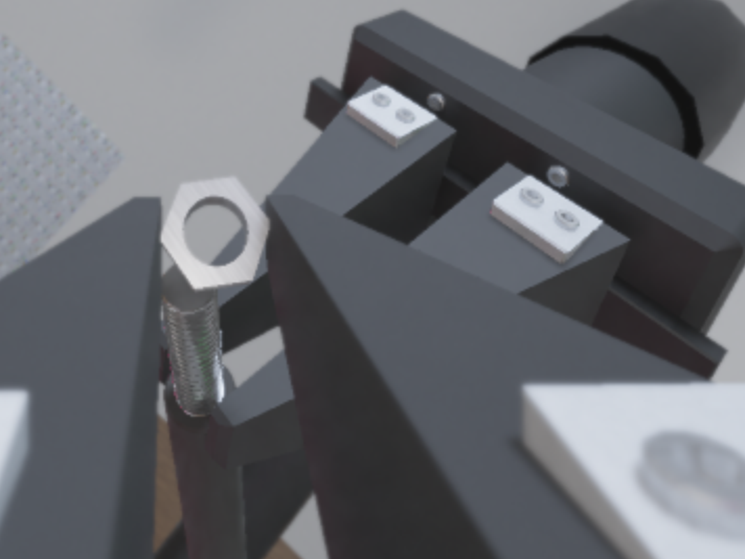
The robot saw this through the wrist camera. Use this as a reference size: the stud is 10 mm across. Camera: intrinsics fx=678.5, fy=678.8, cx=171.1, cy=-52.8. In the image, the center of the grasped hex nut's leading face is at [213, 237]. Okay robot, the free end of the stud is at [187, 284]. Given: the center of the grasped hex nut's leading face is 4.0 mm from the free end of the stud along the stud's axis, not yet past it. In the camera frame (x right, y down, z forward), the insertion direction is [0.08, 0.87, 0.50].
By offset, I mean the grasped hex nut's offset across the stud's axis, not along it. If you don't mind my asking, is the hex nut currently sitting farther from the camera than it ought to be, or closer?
farther
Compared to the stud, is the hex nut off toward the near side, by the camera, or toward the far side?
Toward the far side, 5.6 mm.
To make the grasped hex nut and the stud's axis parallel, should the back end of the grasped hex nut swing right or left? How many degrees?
Left, 1.7°
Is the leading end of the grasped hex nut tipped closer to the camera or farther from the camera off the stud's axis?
Farther
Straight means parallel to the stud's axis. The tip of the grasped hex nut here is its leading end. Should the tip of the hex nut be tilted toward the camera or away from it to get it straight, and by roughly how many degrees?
Toward the camera, 30.0°
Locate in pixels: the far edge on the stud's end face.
[185, 259]
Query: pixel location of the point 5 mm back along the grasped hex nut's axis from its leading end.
[214, 233]
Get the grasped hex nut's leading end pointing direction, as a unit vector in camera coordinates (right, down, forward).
[0.02, 0.51, 0.86]
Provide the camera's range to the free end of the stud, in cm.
12.9 cm
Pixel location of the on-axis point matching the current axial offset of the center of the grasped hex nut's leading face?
[186, 269]
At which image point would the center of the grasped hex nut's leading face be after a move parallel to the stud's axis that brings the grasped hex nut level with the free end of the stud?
[214, 252]
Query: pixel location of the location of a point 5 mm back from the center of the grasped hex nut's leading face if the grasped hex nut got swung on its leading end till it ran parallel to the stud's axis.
[212, 218]
